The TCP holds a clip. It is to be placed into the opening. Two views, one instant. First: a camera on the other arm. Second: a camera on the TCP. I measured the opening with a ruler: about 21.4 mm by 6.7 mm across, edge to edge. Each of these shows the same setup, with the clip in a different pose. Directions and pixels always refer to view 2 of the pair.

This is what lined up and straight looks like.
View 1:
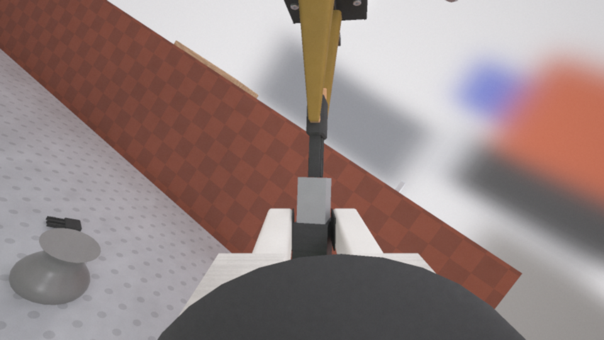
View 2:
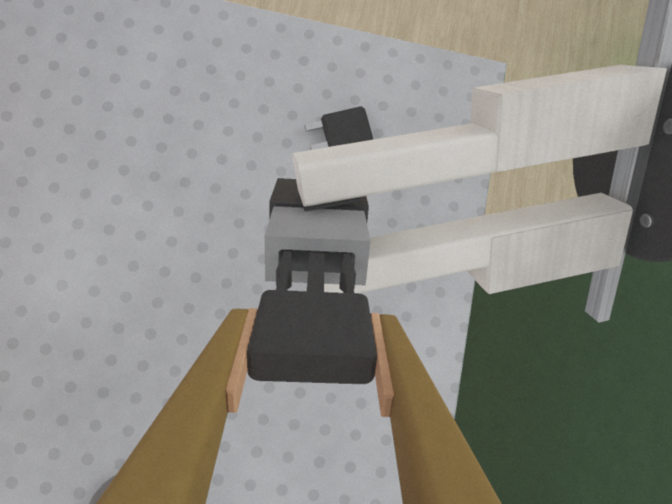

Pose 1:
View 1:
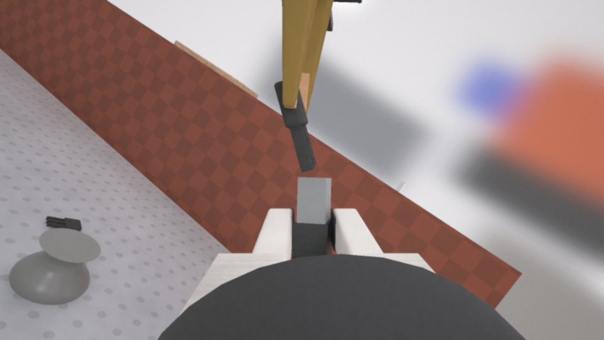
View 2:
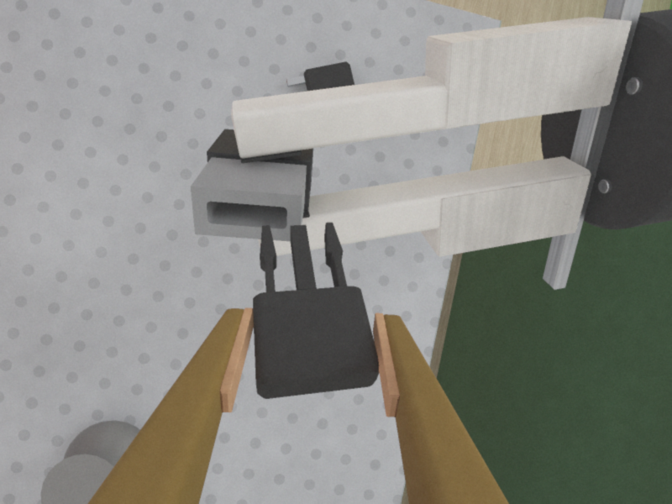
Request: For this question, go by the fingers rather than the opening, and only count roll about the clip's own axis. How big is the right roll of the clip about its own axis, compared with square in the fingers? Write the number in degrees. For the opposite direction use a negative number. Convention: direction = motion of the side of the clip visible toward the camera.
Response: +1
